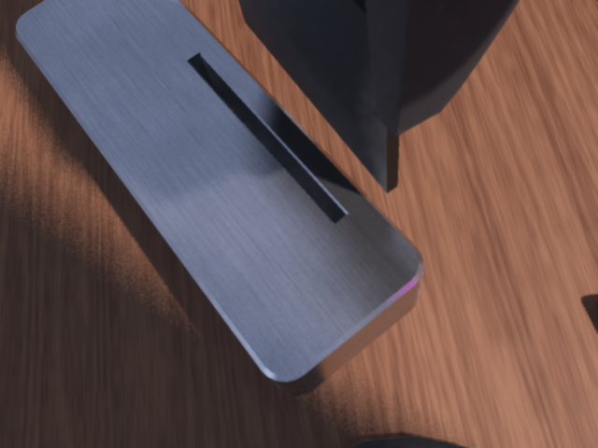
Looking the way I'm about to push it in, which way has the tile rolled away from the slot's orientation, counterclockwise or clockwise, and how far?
Clockwise, 4°.

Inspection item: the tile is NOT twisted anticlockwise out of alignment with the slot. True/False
True

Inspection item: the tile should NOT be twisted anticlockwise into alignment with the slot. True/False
False

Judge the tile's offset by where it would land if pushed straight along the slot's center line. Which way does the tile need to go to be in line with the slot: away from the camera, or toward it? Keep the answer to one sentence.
It needs to go toward the camera.

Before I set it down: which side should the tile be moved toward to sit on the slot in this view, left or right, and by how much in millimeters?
Left, 14.9 millimeters

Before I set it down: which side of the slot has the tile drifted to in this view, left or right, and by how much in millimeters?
Right, 14.9 millimeters

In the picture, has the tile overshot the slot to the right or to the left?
It has overshot to the right.
